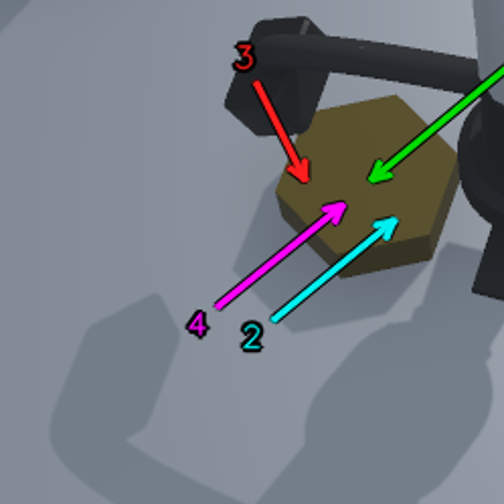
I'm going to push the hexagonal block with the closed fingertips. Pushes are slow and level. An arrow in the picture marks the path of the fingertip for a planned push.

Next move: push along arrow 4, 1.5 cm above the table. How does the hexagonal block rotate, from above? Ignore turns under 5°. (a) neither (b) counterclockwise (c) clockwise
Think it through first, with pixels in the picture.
The push goes from [218, 306] to [342, 205].
In the picture, it goes mostly right.
The center of mass is at [369, 186].
The push's line passes through the center of mass.
Pushing right, through the center of mass, slides it with almost no turn.
Answer: a
